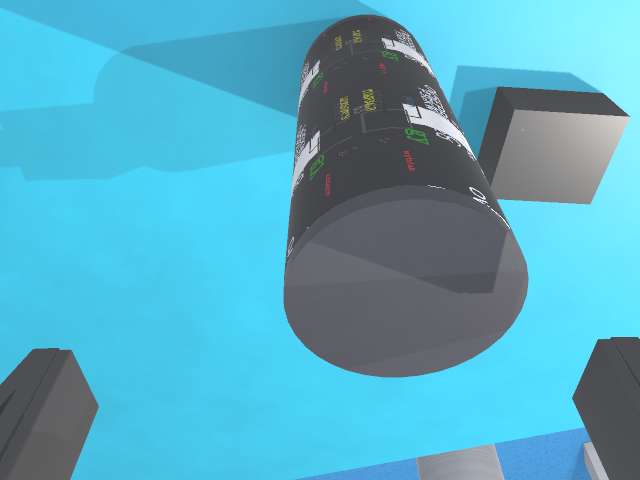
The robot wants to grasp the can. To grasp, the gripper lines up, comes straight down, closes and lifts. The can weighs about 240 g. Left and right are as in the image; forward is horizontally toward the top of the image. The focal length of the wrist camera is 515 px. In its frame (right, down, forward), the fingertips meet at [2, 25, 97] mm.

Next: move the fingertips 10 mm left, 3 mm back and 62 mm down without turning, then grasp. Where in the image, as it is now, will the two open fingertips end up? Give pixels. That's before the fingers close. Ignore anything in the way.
[131, 208] and [455, 200]

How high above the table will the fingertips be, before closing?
92 mm

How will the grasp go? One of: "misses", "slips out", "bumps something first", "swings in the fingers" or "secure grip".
bumps something first

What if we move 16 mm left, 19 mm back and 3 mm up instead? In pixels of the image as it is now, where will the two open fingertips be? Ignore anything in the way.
[31, 446] and [483, 438]

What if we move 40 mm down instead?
[144, 248] and [517, 239]

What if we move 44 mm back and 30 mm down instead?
[166, 389] and [492, 383]

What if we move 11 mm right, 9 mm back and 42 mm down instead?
[196, 269] and [549, 261]

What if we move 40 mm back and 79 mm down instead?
[196, 268] and [458, 262]

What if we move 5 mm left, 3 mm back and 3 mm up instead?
[62, 401] and [559, 392]
